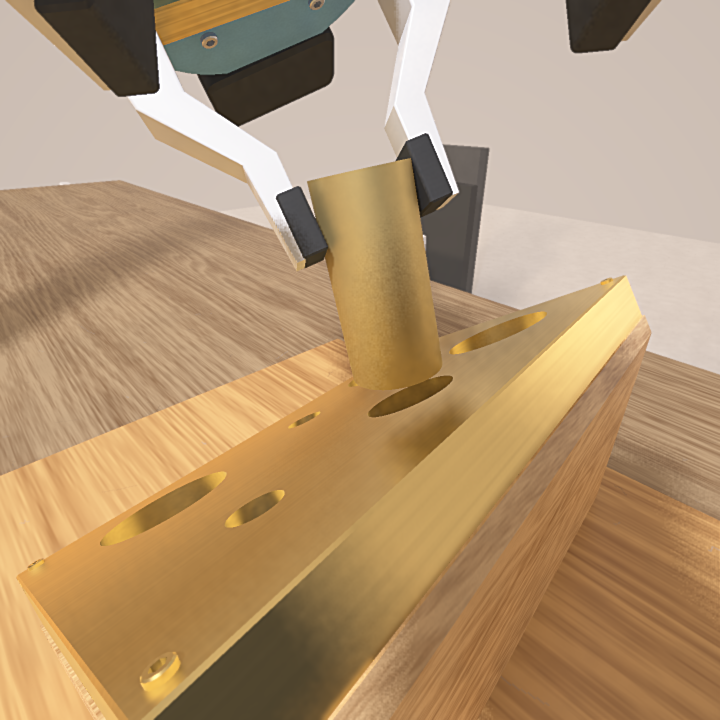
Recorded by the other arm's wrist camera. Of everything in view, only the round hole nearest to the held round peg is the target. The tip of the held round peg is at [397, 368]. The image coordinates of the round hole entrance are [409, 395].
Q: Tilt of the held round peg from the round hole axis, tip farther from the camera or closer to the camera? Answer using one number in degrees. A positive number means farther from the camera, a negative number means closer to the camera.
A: 16
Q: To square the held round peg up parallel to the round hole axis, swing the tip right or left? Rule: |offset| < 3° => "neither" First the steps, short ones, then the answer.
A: Tip at [397, 368]
50 mm back along its center line: [364, 197]
If it were straight, that would be at [327, 215]
The difference has a component of 38.3 px right
At about 3.61 px/mm, that's 38.3 / 3.61 = 10.6 mm
Its tail end leans asin(10.6 / 50) = 12° that way, so its tip points left
=> Right
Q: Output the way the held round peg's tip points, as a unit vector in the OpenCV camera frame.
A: [0.20, 0.91, 0.37]
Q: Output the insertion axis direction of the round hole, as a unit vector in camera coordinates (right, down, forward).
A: [0.42, 0.90, 0.10]
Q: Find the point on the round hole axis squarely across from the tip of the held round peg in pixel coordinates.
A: [397, 368]
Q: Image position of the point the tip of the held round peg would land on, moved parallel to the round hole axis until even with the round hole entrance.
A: [409, 396]
